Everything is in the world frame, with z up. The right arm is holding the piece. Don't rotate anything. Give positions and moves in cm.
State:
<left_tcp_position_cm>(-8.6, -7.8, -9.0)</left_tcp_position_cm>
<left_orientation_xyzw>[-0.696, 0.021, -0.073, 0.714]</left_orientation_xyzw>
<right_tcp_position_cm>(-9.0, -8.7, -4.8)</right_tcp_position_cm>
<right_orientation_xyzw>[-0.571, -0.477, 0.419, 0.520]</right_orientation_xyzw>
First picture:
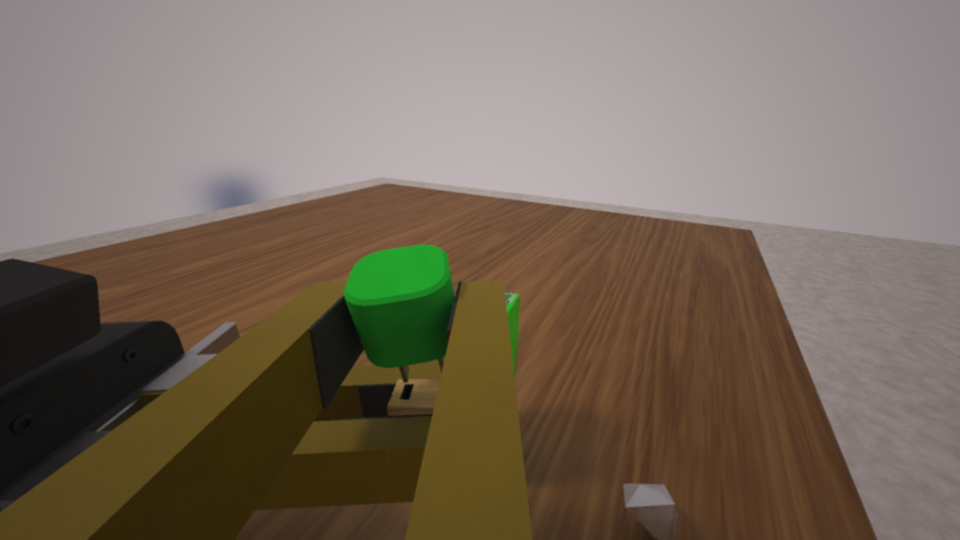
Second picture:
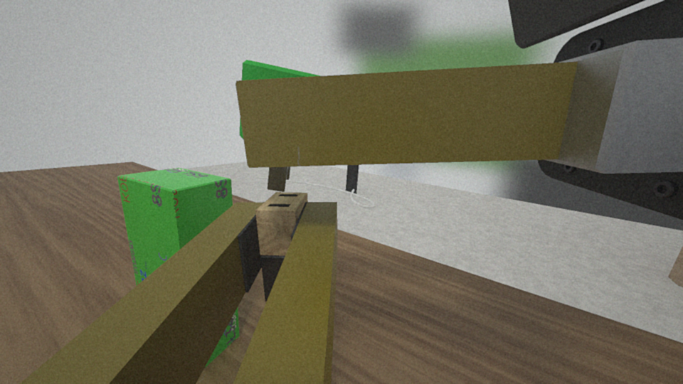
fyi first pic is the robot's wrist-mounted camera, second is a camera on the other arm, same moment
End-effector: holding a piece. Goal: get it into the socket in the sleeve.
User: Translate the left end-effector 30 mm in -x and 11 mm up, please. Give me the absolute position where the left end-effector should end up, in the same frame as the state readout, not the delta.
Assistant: (-11.6, -7.8, -7.9)
